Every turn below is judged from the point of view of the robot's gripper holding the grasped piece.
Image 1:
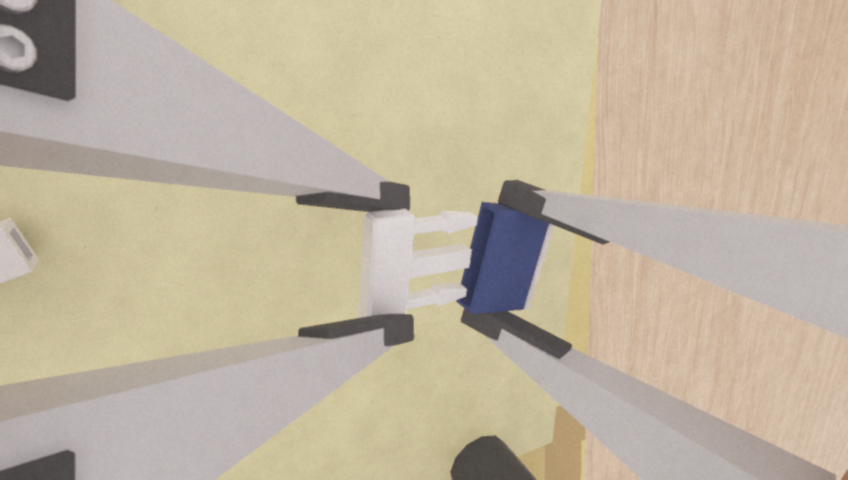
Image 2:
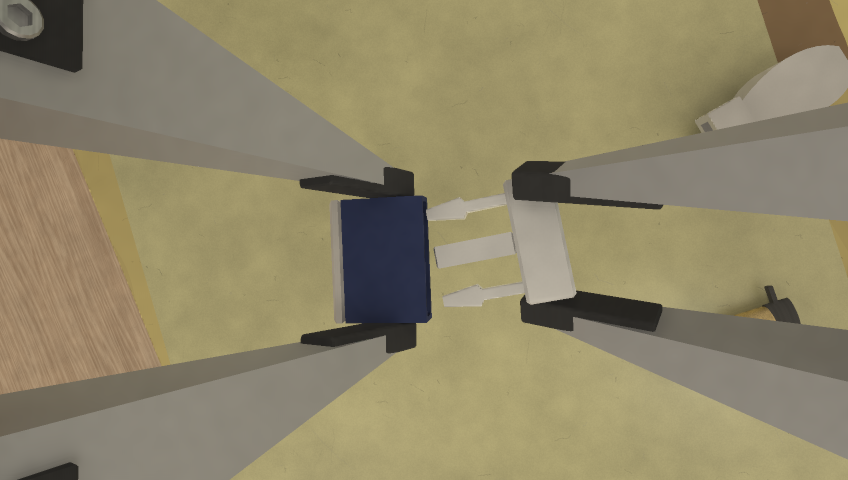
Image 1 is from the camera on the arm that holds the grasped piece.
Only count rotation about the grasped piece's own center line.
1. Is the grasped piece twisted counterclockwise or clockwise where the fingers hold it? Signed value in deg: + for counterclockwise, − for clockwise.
-25
